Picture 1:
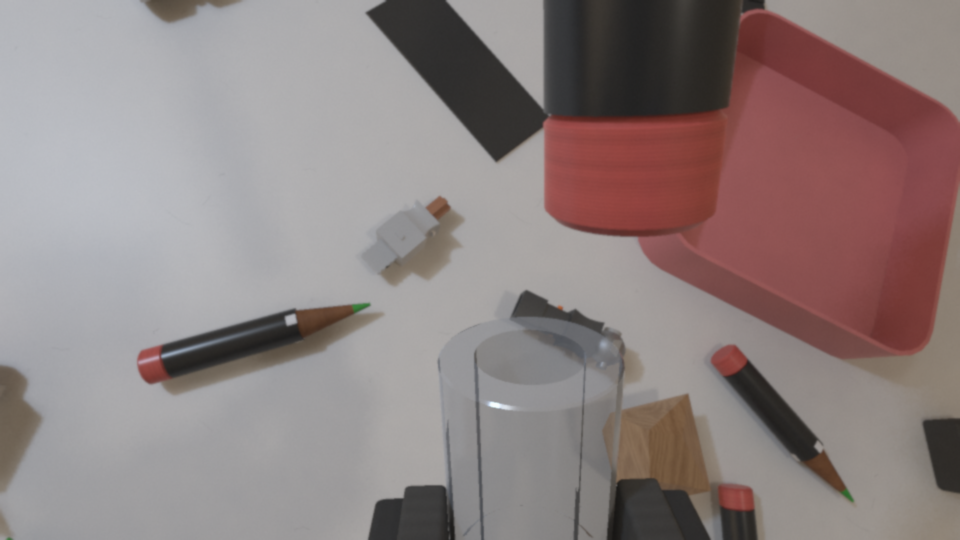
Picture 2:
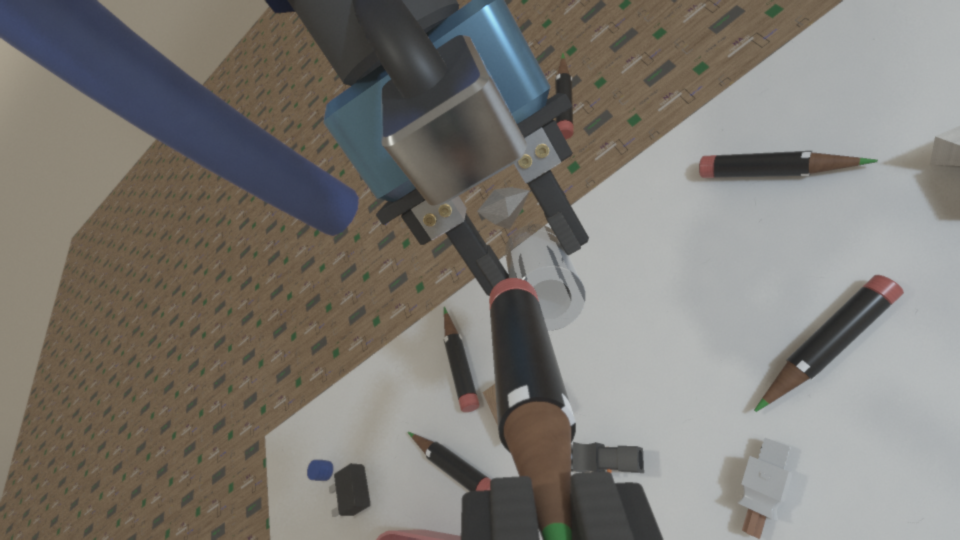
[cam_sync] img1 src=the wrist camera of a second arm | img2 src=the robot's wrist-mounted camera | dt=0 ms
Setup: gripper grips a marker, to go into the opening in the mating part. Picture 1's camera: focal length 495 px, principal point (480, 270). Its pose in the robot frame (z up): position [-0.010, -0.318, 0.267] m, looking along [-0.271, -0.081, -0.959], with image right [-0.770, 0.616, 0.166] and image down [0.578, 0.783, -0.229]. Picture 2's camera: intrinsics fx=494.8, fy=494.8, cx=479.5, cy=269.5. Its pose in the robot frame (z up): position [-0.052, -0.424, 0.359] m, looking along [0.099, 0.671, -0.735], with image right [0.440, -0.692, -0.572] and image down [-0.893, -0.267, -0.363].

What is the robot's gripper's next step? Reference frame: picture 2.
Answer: Tilt the marker's rear end 3° away from the camera, pivoting on its leading end. Shift the marker 13 mm right and 18 mm away from the camera. Then guide it straight in.
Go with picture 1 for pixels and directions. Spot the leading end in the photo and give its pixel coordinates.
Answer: (625, 214)
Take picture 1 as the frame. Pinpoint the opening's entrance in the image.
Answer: (529, 354)
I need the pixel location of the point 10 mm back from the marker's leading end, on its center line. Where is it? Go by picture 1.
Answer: (631, 115)
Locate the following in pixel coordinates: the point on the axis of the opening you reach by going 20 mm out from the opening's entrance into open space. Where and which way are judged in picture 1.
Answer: (529, 236)
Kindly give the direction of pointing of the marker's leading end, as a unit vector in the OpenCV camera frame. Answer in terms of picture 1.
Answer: [0.05, 0.93, 0.37]
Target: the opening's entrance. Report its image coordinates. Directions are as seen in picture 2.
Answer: (549, 299)
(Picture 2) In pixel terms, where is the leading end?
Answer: (513, 299)
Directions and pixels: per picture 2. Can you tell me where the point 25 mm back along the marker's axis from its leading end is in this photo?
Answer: (519, 332)
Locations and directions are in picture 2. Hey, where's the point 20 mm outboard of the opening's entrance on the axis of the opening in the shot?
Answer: (557, 323)
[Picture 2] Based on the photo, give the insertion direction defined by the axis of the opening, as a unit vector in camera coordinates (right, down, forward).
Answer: [-0.01, -0.39, 0.92]
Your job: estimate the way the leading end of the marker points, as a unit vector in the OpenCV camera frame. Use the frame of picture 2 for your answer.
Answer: [-0.01, -0.35, 0.94]
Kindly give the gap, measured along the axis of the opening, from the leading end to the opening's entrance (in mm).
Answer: 28 mm
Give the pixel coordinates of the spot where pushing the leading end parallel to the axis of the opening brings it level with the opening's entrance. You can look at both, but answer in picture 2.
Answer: (507, 268)
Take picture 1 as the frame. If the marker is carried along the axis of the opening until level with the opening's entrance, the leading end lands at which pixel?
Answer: (610, 436)
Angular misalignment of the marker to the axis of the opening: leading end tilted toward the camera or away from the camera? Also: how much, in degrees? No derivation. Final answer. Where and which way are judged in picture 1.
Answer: Away, 3°
